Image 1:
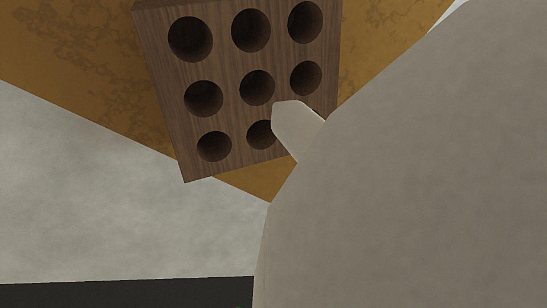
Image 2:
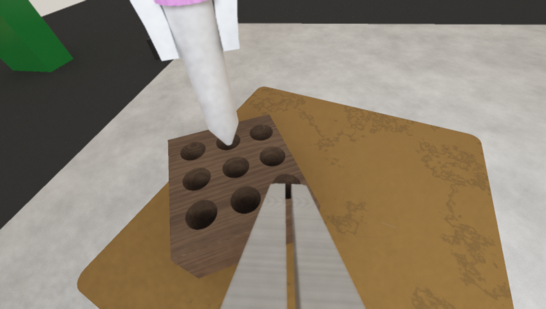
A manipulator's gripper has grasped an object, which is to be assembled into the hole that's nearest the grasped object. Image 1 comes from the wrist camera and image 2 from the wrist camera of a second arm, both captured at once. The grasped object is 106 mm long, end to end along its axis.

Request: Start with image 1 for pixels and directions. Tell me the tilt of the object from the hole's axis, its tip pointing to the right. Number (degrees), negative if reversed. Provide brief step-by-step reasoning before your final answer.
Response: Tip at x=276, y=106
30 mm back along its center line: x=297, y=127
If it were straight, that would be at x=297, y=127
The difference has a component of 0.4 px to the right
At about 1.8 px/mm, that's 0.4 / 1.8 = 0.2 mm
Its tail end leans asin(0.2 / 30) = 0° that way
Final answer: 0
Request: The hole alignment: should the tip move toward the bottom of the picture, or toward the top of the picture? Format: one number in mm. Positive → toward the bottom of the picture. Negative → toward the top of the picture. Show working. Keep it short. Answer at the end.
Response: Tip at x=276, y=106, hole at x=257, y=88
Gap along the axis ≈ 34.2 mm
Pushed straight in, it lands at x=259, y=88
Its miss has a component of 0.1 px toward the top of the picture
Scale that way ≈ 1.4 px/mm
Offset = 0.1 / 1.4 = 0.1 mm
Final answer: 0.1
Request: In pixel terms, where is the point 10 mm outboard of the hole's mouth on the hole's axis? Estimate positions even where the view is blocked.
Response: x=262, y=93
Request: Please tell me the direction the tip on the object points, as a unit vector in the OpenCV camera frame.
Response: [-0.35, -0.50, 0.79]
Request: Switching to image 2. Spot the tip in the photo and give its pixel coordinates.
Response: x=228, y=142
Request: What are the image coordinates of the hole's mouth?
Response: x=235, y=166
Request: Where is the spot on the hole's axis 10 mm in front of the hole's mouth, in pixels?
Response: x=233, y=160
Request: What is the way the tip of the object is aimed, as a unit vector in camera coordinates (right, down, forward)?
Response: [0.04, 0.65, 0.76]
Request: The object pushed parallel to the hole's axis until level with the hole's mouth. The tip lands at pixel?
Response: x=236, y=167
